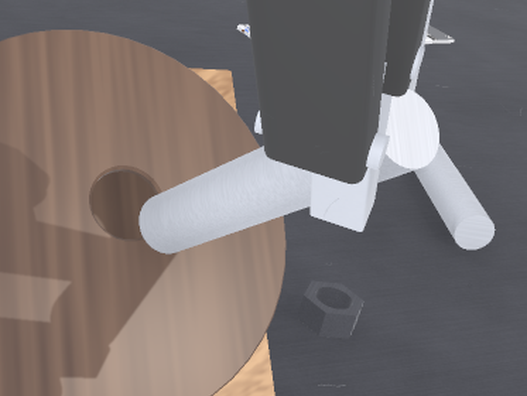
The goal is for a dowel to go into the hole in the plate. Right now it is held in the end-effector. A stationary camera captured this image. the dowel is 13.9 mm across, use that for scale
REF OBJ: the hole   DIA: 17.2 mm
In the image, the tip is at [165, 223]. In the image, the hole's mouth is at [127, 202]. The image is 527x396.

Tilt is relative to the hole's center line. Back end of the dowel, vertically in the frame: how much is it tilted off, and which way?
5°, down

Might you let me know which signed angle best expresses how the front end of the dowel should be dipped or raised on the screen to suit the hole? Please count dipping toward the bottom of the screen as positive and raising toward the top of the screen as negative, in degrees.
+5°

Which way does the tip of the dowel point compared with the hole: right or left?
Left

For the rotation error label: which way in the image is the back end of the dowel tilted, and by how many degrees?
Right, 9°

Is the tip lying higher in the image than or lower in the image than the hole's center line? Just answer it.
lower

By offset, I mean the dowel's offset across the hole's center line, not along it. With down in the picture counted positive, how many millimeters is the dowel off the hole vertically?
5.3 mm

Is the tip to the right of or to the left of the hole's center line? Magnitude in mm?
right, 8.3 mm

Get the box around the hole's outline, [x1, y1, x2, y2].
[92, 168, 162, 238]

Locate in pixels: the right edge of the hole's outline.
[162, 206]

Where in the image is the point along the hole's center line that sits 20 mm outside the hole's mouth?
[155, 173]

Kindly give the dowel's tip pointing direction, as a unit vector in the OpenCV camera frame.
[-0.43, 0.25, 0.87]

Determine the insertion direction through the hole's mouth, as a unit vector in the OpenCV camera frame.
[-0.28, 0.35, 0.89]

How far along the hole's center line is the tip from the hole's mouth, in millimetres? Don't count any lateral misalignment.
2.9 mm

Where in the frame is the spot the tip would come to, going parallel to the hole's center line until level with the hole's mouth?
[161, 227]

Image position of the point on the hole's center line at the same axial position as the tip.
[131, 198]
